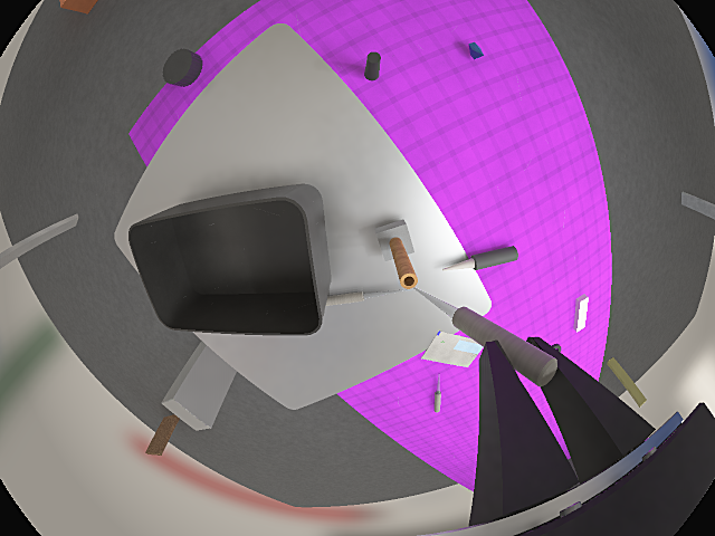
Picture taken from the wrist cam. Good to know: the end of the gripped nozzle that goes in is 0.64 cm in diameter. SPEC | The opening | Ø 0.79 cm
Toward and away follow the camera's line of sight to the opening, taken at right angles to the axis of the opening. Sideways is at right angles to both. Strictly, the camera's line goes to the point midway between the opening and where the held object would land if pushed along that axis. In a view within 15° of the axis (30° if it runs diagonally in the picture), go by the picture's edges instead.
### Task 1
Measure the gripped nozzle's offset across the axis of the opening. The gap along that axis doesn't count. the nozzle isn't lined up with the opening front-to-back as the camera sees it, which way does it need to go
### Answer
back, away from the camera

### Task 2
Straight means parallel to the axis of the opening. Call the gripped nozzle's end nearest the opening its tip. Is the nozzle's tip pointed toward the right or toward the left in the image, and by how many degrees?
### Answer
Toward the left, 19°

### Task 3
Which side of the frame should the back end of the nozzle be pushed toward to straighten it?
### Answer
Left

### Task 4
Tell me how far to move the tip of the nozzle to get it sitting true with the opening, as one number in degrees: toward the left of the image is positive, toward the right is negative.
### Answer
-19°

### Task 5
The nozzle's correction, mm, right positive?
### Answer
-2.0 mm

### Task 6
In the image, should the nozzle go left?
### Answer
Yes

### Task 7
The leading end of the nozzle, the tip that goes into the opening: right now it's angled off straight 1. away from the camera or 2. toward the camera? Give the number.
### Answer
1

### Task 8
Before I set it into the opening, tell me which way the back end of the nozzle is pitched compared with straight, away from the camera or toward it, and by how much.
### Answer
Toward the camera by 6°
